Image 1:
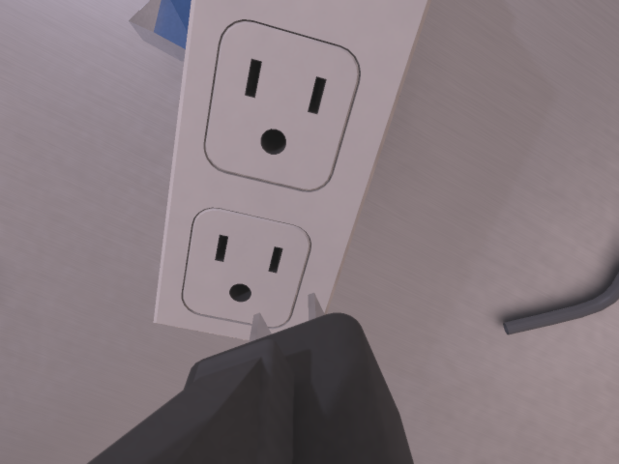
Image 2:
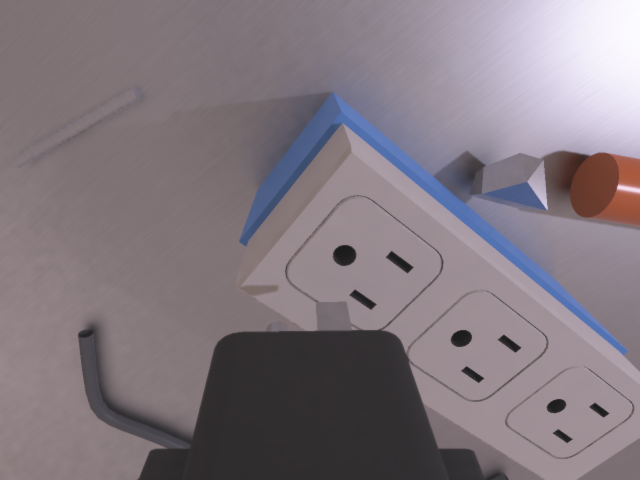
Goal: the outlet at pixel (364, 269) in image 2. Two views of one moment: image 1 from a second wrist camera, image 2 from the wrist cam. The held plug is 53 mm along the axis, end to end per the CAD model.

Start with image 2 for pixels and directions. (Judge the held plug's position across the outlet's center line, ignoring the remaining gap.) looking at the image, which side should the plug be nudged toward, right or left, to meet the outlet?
right
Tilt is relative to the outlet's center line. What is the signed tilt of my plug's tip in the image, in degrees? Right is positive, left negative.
-2°
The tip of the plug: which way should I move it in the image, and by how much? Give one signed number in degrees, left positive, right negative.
-2°
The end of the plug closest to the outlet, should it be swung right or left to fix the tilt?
It should be swung right.
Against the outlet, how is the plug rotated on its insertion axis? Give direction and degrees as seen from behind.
Anticlockwise 37°
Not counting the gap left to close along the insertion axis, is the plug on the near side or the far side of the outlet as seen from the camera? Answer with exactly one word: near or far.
far
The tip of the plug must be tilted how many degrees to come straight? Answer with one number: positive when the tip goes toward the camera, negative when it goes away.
-2°
